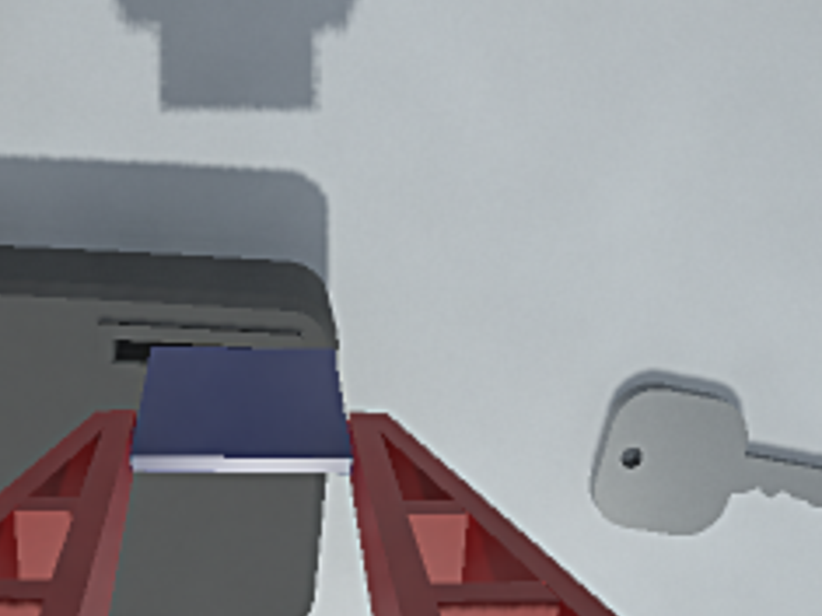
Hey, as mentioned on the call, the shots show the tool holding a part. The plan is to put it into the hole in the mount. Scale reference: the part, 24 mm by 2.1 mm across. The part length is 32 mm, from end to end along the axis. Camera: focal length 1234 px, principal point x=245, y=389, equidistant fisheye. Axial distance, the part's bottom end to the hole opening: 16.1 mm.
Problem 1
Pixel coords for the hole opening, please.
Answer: x=199, y=355
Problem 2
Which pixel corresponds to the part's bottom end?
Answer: x=242, y=354
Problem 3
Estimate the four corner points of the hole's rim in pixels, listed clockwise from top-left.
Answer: x=113, y=340, x=286, y=350, x=284, y=370, x=113, y=360
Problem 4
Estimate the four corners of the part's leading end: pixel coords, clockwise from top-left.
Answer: x=151, y=346, x=334, y=347, x=333, y=362, x=151, y=361
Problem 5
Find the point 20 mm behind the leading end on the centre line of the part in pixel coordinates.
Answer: x=241, y=418
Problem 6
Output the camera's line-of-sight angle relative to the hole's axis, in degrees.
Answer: 18
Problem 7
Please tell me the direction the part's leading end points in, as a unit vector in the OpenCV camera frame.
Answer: [0.00, -0.40, 0.92]
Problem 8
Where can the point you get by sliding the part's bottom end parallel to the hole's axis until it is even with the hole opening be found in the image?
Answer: x=243, y=320
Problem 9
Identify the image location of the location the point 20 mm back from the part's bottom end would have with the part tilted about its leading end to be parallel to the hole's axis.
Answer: x=242, y=407
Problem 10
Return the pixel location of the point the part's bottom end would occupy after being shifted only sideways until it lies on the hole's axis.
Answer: x=195, y=392
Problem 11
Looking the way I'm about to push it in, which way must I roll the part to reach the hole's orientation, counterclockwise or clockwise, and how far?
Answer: Clockwise, 3°.
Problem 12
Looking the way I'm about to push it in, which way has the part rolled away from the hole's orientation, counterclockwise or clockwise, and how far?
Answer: Counterclockwise, 3°.
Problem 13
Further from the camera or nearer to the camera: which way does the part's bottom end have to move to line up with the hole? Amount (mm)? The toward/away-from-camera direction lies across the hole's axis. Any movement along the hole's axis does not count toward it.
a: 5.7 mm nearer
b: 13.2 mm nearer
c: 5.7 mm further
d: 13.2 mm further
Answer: c
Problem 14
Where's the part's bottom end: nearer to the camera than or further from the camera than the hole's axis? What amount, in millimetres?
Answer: 5.7 mm nearer
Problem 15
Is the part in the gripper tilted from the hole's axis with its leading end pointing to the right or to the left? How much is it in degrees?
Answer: 0 degrees
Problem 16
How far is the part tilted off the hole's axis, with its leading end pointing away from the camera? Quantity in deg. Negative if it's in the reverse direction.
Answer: -4
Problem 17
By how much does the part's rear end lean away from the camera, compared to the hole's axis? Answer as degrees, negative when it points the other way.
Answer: 4
